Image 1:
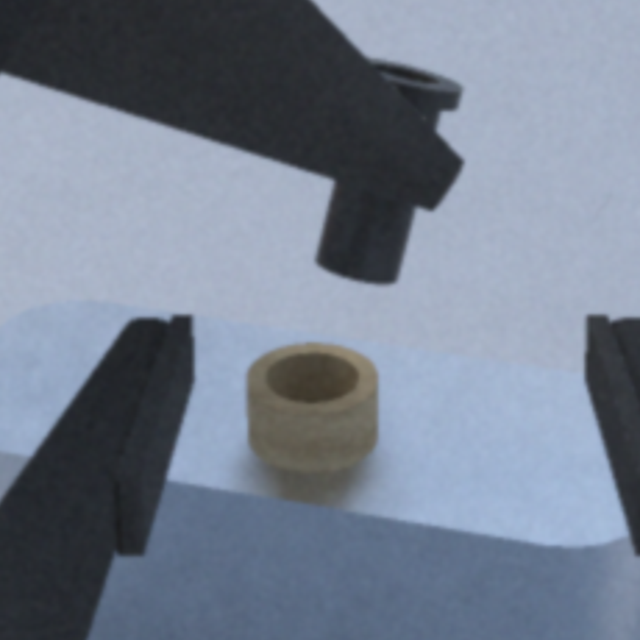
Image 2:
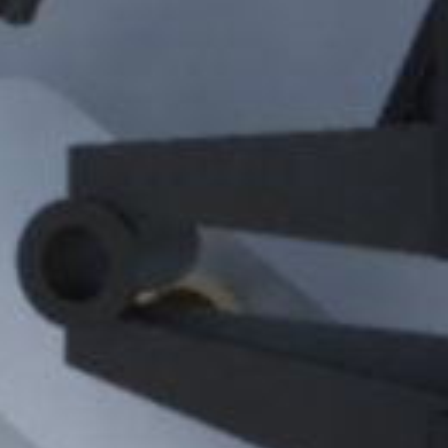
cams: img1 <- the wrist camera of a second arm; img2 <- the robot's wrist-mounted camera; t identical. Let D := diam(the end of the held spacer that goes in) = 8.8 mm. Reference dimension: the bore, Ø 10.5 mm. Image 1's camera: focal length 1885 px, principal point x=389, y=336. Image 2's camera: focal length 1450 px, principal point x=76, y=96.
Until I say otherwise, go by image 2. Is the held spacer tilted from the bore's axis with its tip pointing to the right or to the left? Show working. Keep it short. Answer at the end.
Tip at x=159, y=243
20 mm back along its center line: x=78, y=263
If it were straight, that would be at x=146, y=235
The difference has a component of 69.8 px to the left
At about 11.32 px/mm, that's 69.8 / 11.32 = 6.2 mm
Its back end leans asin(6.2 / 20) = 18° that way, so its tip points to the right
=> right
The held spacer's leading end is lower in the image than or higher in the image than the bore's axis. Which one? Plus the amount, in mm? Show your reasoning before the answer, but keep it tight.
Tip at x=159, y=243, bore at x=178, y=333
Gap along the axis ≈ 18.1 mm
Pushed straight in, it lands at x=167, y=248
Its miss has a component of 84.9 px toward the top of the picture
Scale that way ≈ 8.93 px/mm
Offset = 84.9 / 8.93 = 9.5 mm
=> higher, 9.5 mm
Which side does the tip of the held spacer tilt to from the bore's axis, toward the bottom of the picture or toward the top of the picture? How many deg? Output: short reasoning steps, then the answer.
Tip at x=159, y=243
20 mm back along its center line: x=78, y=263
If it were straight, that would be at x=146, y=235
The difference has a component of 26.9 px toward the bottom of the picture
At about 11.42 px/mm, that's 26.9 / 11.42 = 2.4 mm
Its back end leans asin(2.4 / 20) = 7° that way, so its tip points toward the top of the picture
=> up, 7°
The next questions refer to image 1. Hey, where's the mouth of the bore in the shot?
x=312, y=377
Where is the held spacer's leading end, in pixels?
x=356, y=269
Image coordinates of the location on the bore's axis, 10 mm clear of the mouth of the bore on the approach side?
x=311, y=298
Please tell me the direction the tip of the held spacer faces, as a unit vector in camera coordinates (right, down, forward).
[-0.24, 0.93, 0.29]
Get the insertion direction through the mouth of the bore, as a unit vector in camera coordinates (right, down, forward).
[-0.01, 0.86, 0.52]
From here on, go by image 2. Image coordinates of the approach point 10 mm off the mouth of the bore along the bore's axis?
x=175, y=336
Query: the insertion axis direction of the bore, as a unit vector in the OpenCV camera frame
[0.11, 0.13, 0.98]
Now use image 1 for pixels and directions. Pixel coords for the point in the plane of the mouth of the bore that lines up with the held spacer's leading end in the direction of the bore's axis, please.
x=356, y=418
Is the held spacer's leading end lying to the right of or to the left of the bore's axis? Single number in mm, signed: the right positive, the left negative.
4.8
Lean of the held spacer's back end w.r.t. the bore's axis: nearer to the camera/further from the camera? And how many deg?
further, 14°
